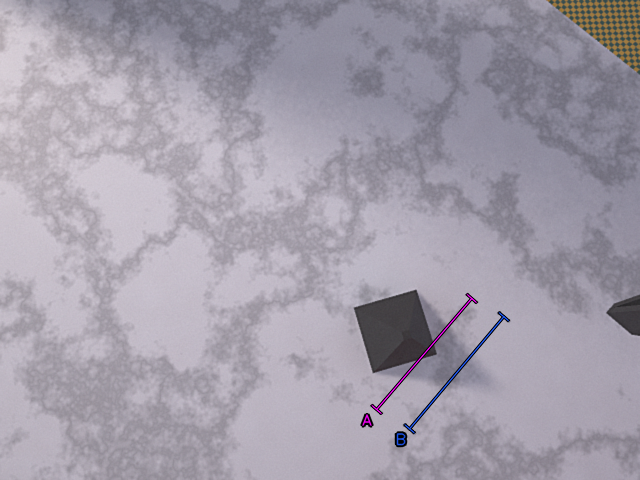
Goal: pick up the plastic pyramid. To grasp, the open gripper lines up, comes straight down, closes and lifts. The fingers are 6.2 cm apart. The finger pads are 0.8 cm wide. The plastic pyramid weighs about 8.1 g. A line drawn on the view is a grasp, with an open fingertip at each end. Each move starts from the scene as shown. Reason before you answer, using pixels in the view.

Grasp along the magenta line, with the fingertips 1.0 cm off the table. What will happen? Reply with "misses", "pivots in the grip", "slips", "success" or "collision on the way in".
Open fingertips: (376, 409) and (471, 298)
Way in: clear.
The fingers overlap it by 0.5 cm from their tips.
They meet a corner or a slope.
That's too steep for friction to hold.
Answer: slips

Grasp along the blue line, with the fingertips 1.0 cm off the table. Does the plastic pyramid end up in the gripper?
Open fingertips: (409, 428) and (503, 316)
Way in: clear.
Between the pads: nothing. They close 1.1 cm to the side of it.
Answer: No.
